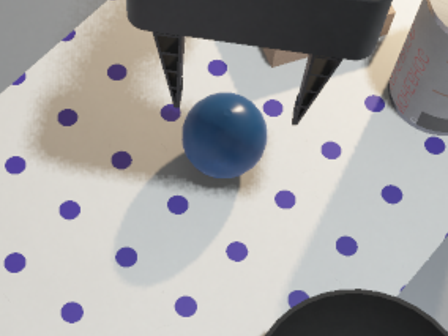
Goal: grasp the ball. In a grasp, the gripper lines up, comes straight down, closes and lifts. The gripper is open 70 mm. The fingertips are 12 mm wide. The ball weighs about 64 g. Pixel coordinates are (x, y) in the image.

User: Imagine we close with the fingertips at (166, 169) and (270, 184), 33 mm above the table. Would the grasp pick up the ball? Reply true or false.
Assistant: false
